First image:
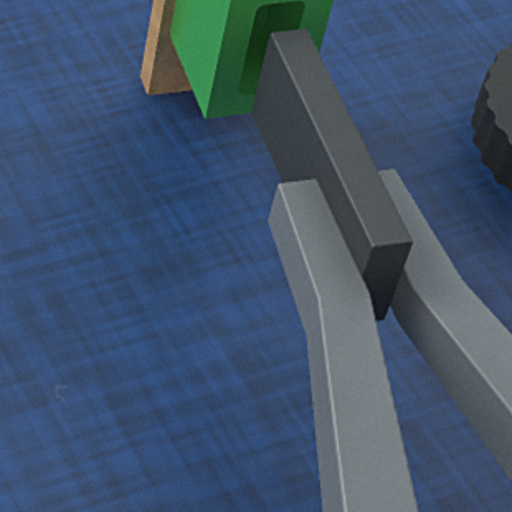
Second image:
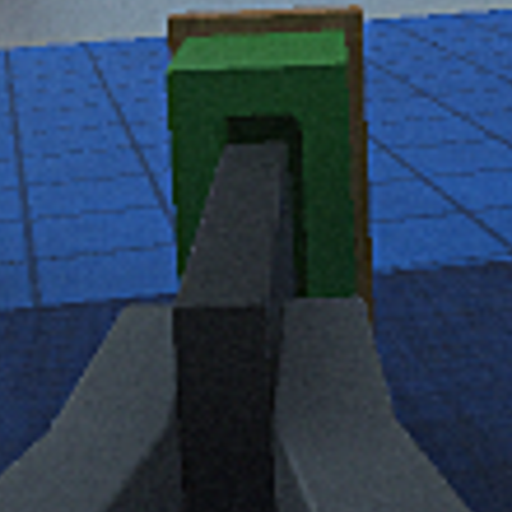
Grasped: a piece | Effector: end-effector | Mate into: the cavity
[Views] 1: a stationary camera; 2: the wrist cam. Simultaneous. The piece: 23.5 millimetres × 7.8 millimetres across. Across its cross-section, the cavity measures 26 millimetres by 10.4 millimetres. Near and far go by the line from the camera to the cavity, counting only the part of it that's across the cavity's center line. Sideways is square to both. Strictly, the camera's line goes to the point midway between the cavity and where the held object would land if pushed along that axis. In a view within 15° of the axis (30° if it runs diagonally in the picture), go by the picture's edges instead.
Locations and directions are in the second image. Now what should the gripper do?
It's lined up and straight, so guide it straight in.
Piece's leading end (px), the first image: (278, 71)
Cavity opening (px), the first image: (270, 49)
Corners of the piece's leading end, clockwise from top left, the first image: (270, 32), (307, 27), (286, 109), (250, 113)
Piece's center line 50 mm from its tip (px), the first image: (366, 258)
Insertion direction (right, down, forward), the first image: [-0.16, -0.72, 0.67]
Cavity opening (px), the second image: (263, 216)
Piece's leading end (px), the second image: (260, 237)
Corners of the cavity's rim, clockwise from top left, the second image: (216, 116), (300, 113), (310, 314), (227, 317)
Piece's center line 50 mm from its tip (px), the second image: (232, 410)
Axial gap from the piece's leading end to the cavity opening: 5.9 mm
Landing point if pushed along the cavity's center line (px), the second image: (262, 223)
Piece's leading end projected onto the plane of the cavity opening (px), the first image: (269, 52)
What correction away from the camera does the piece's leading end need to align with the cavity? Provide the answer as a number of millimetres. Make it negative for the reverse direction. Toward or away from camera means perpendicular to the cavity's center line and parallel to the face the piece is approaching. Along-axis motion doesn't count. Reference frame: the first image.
-0.7
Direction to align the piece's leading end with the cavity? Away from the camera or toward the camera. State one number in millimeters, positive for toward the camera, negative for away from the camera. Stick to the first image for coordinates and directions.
+0.7
